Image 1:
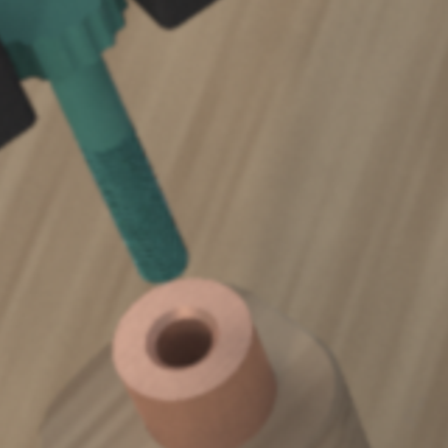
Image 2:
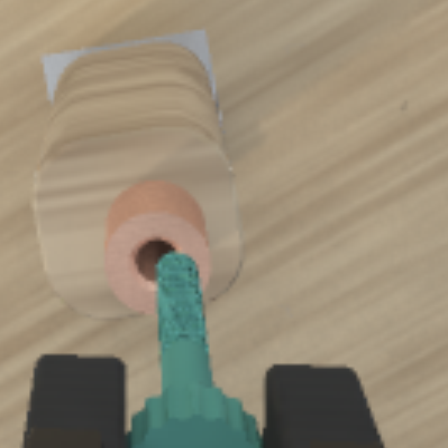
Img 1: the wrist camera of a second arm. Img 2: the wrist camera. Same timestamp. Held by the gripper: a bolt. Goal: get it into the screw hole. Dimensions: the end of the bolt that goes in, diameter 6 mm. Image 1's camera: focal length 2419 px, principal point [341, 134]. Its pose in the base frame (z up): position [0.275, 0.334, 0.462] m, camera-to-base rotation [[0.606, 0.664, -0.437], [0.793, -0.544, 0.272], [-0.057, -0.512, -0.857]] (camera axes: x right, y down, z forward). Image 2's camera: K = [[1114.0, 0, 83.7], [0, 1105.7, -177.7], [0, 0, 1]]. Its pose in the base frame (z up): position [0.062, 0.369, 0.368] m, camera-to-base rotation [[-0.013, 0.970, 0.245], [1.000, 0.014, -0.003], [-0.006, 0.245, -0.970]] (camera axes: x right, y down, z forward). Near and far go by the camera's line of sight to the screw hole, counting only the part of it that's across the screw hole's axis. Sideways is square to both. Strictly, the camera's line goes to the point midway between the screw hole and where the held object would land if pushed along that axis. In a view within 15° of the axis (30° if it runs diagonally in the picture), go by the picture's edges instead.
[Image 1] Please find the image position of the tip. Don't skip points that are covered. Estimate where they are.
[163, 263]

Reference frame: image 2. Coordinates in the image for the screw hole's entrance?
[157, 263]

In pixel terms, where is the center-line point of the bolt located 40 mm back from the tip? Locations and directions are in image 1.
[54, 21]

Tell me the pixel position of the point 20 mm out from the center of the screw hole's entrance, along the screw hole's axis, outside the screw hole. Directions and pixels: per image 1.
[132, 232]

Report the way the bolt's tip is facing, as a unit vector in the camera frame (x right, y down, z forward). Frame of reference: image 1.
[0.20, 0.61, 0.77]

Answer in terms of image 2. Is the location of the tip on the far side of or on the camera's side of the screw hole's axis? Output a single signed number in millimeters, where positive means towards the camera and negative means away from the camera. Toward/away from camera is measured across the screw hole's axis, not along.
2.8

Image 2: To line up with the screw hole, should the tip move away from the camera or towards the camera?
Away

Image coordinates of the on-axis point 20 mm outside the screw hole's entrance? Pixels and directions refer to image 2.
[161, 334]

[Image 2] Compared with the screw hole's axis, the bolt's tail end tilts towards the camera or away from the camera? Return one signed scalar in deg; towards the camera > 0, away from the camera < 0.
0

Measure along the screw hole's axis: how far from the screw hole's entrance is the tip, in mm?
8.8 mm

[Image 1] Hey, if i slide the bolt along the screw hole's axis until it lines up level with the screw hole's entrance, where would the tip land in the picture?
[184, 308]

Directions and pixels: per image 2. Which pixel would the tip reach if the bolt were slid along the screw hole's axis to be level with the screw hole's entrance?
[174, 244]

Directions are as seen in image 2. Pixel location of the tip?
[176, 271]

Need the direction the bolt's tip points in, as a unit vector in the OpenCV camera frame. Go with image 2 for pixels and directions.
[0.04, -0.06, 1.00]

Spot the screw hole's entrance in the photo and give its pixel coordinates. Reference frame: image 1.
[182, 338]

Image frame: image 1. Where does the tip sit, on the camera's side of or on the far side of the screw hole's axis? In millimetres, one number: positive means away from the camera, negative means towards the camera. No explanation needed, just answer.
3.5

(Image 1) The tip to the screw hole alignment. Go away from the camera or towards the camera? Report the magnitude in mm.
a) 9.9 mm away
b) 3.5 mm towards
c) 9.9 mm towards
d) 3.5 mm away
b
